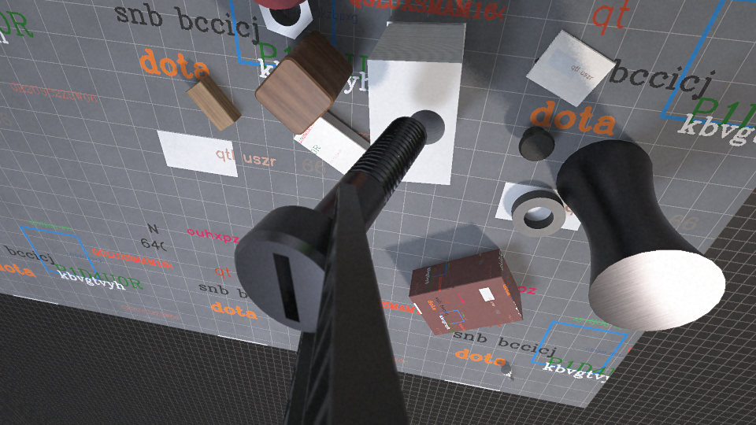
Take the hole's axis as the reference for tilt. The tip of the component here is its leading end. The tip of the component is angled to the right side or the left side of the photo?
It is angled to the right side.

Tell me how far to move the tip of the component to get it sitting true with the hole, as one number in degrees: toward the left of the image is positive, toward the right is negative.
12°

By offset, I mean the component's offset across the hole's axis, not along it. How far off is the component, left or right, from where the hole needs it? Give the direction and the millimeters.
8.0 mm left

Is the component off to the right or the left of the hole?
It's off to the left.

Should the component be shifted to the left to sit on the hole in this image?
No

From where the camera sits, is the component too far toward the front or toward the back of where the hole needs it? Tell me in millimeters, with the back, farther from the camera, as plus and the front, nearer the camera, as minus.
-5.9 mm
